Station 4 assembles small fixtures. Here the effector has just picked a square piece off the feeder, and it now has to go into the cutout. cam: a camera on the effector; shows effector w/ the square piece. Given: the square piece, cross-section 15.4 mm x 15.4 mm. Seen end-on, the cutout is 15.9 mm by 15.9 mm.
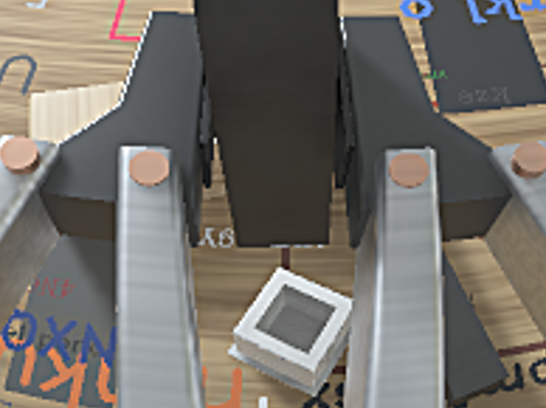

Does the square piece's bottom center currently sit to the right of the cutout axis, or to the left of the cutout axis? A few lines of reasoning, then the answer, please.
Bottom at [282, 209], cutout at [295, 318]
Gap along the axis ≈ 67.3 mm
Pushed straight in, it lands at [286, 325]
Its miss has a component of 9.1 px to the left
Scale that way ≈ 3.9 px/mm
Offset = 9.1 / 3.9 = 2.3 mm
Answer: Left

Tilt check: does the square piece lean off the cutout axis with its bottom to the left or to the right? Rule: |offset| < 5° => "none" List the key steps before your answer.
Bottom at [282, 209]
30 mm back along its center line: [275, 110]
If it were straight, that would be at [278, 109]
The difference has a component of 2.8 px to the left
At about 7.02 px/mm, that's 2.8 / 7.02 = 0.4 mm
Its tail end leans asin(0.4 / 30) = 1° that way, so its bottom points to the right
Answer: none

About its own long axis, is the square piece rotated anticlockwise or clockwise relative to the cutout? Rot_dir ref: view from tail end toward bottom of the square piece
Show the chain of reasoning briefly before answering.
Across its bottom, its midline runs from [238, 210] to [326, 207]
Matched to the cutout, that would run from [245, 192] to [321, 226]
So it's rolled about 31° anticlockwise
Answer: Anticlockwise

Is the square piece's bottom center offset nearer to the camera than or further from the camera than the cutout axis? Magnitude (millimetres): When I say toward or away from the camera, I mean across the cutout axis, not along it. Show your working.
Bottom at [282, 209], cutout at [295, 318]
Gap along the axis ≈ 67.3 mm
Pushed straight in, it lands at [286, 325]
Its miss has a component of 7.1 px nearer to the camera
Scale that way ≈ 3.32 px/mm
Offset = 7.1 / 3.32 = 2.1 mm
Answer: Nearer, 2.1 mm

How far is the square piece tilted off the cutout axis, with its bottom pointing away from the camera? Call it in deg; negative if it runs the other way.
0

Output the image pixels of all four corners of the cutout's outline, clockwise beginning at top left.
[284, 283], [337, 307], [307, 354], [253, 328]
